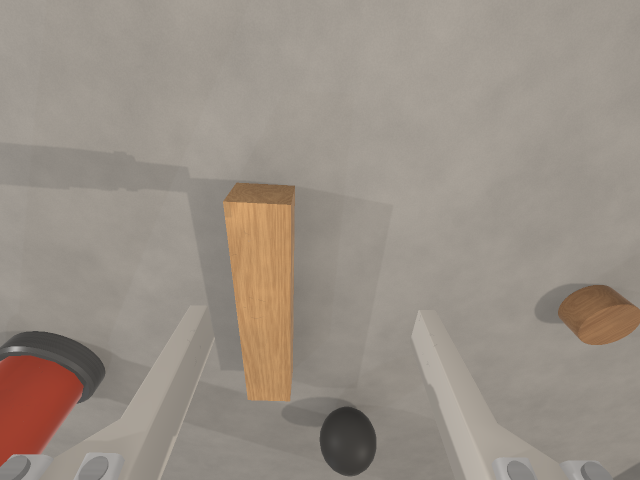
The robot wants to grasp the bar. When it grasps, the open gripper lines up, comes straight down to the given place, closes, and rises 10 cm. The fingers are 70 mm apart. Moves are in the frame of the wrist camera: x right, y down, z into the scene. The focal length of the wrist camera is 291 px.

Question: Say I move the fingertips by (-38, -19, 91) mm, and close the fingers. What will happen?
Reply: It's held firmly, and lifts cleanly.

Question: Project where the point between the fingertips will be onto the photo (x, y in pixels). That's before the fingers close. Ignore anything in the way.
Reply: (259, 256)

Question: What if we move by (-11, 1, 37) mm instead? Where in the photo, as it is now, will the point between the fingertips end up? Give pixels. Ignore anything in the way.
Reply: (291, 303)
